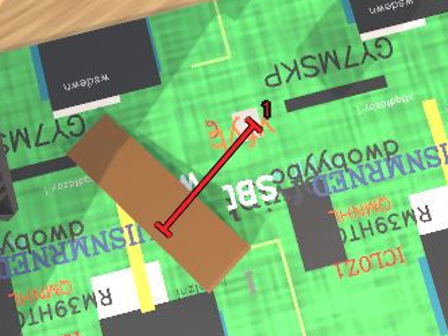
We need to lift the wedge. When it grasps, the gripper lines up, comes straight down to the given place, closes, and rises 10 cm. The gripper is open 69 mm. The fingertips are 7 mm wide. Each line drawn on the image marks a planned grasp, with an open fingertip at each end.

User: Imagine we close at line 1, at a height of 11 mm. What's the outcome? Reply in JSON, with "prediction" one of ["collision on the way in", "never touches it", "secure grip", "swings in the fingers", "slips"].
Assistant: {"prediction": "collision on the way in"}
